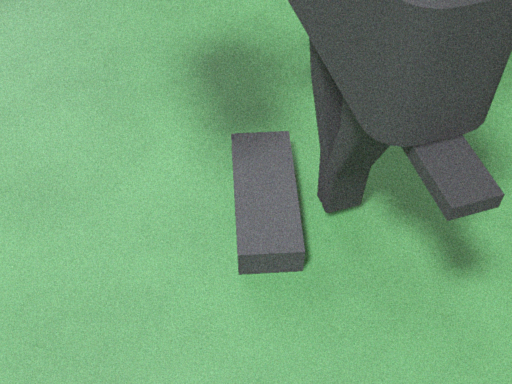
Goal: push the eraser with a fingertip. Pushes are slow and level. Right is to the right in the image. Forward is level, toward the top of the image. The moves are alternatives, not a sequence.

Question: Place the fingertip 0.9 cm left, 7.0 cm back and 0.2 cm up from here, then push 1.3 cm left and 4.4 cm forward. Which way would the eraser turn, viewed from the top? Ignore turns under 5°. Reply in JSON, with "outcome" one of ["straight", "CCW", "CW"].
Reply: {"outcome": "straight"}

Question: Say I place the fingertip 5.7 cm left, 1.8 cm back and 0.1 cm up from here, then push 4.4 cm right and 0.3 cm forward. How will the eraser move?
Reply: It slides, and turns counterclockwise by about 55° (seen from above).

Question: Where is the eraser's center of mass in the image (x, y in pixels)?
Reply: (265, 198)

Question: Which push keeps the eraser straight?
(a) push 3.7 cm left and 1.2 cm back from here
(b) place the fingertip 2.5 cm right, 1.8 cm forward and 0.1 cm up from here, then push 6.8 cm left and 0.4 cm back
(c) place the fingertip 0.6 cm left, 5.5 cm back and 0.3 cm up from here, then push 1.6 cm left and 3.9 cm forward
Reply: (c)

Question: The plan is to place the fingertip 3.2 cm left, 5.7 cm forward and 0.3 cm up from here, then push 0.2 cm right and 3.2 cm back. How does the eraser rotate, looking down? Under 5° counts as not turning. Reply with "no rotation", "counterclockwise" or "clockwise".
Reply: no rotation

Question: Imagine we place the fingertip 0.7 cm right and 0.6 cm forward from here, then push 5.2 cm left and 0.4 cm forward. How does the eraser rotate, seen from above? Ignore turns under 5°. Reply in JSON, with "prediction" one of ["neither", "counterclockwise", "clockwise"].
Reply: {"prediction": "counterclockwise"}

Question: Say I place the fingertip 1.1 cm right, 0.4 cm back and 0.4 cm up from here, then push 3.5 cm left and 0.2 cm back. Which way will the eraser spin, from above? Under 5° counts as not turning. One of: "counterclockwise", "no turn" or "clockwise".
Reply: clockwise

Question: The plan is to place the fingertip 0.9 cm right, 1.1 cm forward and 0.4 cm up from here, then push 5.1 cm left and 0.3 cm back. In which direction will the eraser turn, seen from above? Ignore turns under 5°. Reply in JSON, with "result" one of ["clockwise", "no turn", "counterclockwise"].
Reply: {"result": "counterclockwise"}

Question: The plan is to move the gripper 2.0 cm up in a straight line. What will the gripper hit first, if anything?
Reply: Nothing

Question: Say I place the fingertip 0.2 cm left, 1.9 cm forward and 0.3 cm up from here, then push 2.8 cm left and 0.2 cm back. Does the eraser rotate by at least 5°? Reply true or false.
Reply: true

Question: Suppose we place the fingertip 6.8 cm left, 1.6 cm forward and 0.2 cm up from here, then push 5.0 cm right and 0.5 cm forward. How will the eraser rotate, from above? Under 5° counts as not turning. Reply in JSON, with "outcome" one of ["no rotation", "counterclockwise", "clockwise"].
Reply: {"outcome": "clockwise"}

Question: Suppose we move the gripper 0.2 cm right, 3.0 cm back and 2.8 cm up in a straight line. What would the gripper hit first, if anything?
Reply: Nothing

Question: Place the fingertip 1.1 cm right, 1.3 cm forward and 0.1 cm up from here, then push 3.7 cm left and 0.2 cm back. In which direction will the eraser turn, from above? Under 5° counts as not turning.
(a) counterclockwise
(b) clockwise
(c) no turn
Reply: a

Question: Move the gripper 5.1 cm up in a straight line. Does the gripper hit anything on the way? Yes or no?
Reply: No
